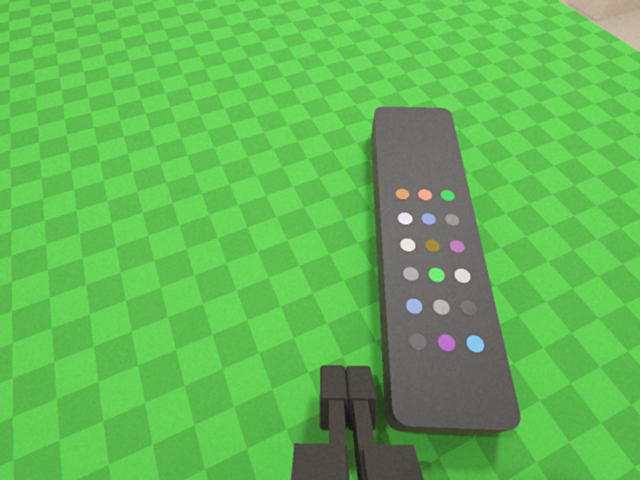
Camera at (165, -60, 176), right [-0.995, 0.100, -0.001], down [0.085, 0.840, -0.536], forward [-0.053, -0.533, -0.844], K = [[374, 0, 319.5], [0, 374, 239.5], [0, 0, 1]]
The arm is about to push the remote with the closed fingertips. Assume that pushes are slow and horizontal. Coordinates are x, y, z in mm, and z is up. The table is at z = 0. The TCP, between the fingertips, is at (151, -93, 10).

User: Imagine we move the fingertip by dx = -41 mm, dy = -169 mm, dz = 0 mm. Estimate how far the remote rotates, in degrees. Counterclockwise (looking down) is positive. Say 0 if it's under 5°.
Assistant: 0
